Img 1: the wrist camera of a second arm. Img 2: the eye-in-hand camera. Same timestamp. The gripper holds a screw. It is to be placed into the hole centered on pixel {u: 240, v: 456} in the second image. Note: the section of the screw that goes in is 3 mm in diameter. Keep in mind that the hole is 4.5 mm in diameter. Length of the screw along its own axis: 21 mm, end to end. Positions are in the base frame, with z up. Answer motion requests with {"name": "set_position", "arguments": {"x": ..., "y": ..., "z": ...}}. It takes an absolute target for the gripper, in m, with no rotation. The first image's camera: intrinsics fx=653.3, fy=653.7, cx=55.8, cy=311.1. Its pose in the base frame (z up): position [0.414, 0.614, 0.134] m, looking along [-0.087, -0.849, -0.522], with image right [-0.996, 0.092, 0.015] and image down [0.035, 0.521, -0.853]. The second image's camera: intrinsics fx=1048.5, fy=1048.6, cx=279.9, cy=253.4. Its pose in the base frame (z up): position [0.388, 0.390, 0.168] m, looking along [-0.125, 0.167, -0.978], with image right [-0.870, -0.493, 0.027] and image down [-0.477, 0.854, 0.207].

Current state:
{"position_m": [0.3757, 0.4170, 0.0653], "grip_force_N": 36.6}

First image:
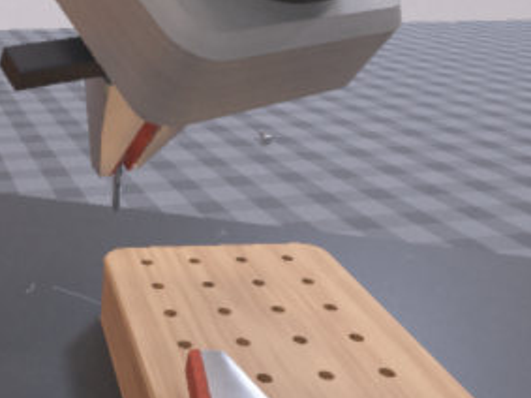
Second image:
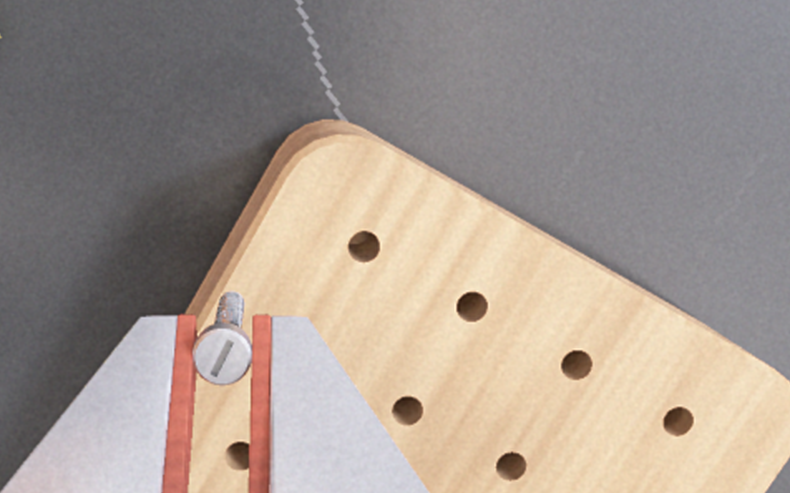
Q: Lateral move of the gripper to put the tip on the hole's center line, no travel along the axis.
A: {"name": "set_position", "arguments": {"x": 0.3609, "y": 0.4420, "z": 0.0653}}
